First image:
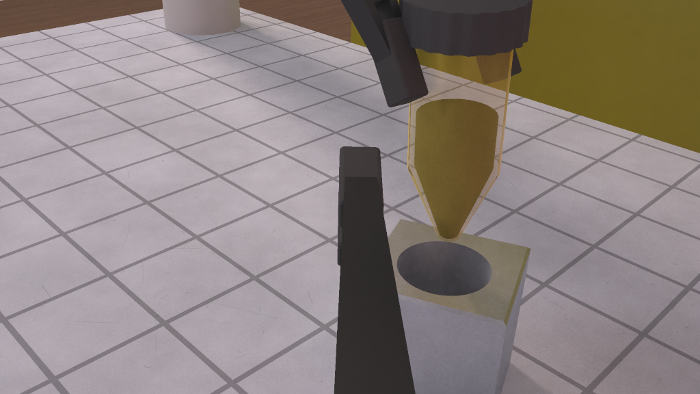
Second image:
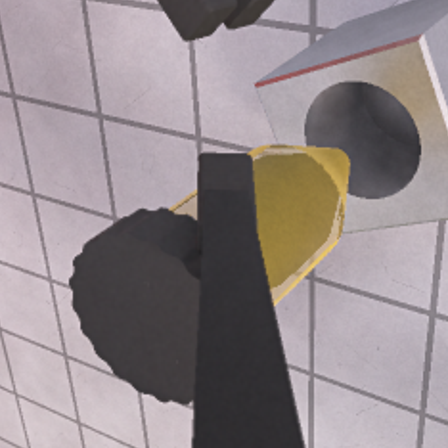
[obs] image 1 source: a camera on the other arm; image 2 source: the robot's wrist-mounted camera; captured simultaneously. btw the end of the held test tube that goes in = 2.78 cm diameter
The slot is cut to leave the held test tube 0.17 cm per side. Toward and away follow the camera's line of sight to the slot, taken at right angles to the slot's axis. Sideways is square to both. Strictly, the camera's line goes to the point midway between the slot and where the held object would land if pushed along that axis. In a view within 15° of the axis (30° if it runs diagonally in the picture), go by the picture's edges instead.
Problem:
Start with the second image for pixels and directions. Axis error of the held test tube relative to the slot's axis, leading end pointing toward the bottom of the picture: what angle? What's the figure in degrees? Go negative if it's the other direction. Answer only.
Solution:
1
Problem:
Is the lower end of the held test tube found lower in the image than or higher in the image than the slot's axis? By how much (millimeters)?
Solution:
0 mm
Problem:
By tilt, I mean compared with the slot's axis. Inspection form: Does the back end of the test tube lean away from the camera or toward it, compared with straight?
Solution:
The back end leans 2° toward the camera.
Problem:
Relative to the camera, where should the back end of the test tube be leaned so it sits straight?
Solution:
Away from the camera
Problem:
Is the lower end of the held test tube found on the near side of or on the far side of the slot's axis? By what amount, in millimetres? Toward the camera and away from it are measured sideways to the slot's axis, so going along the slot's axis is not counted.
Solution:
0 mm
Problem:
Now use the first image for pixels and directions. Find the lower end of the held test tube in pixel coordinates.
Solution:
[448, 235]
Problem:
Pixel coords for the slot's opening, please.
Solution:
[444, 266]
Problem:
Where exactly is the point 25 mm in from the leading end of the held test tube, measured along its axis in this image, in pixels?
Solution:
[453, 166]
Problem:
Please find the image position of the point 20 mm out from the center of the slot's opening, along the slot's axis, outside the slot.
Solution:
[449, 214]
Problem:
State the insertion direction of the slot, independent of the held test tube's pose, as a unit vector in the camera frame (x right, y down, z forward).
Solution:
[-0.02, 0.87, 0.49]
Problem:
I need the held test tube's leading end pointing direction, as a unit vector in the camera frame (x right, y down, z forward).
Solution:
[0.02, 0.86, 0.51]
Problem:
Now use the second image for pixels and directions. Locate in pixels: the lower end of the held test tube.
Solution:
[336, 162]
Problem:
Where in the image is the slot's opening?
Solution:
[360, 141]
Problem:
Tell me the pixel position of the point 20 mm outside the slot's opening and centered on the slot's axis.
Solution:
[323, 176]
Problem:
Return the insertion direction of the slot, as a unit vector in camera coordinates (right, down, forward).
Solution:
[0.55, -0.50, 0.67]
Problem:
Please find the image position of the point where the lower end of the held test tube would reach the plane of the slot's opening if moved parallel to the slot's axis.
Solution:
[359, 141]
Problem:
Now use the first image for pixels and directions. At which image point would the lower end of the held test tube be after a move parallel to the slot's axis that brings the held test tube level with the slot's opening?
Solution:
[444, 267]
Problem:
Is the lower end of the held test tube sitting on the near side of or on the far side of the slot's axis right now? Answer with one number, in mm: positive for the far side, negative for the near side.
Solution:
0
